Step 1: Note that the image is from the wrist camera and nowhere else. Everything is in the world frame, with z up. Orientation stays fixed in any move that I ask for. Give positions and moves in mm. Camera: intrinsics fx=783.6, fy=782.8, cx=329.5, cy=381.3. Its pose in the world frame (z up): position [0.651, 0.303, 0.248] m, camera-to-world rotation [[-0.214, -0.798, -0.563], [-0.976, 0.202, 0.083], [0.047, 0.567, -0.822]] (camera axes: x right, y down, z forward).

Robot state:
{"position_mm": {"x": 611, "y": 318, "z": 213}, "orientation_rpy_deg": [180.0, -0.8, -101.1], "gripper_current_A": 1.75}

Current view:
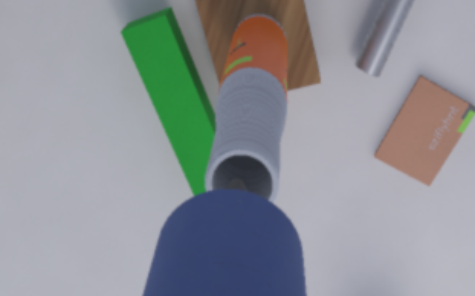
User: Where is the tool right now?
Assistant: {"x": 611, "y": 318, "z": 213}
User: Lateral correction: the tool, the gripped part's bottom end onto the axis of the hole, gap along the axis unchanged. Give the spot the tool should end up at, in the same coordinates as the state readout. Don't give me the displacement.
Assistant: {"x": 601, "y": 321, "z": 213}
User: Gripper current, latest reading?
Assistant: 1.75 A
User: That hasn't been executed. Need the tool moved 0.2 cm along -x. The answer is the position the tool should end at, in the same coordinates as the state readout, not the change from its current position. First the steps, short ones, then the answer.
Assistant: Now at {"x": 611, "y": 318, "z": 213}
Move by {"x": -2, "y": 0, "z": 0}
x: 611 - 2 = 609
y: 318 + 0 = 318
z: 213 + 0 = 213
=> {"x": 609, "y": 318, "z": 213}
